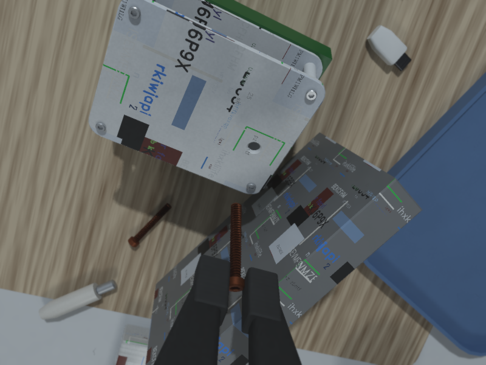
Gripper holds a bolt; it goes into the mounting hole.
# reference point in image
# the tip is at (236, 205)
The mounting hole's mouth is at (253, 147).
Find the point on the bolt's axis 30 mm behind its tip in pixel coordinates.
(235, 284)
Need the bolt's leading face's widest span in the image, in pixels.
11 px
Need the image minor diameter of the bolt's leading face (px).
6 px
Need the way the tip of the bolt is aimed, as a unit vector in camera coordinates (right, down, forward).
[0.00, -0.82, 0.57]
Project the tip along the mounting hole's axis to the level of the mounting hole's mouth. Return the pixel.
(243, 154)
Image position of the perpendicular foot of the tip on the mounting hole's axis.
(248, 198)
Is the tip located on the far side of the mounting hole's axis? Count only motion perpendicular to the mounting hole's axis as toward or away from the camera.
yes
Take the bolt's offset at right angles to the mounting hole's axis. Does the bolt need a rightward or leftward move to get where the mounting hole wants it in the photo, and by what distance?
Rightward, 4 mm
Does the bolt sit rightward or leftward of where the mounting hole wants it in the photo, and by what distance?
Leftward, 4 mm
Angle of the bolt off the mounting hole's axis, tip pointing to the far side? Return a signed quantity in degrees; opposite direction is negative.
-13
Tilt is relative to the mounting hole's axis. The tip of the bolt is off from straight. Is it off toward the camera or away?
toward
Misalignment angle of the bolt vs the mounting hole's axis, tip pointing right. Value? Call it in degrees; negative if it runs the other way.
-5
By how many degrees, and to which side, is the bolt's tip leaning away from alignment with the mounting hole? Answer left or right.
5 degrees, left
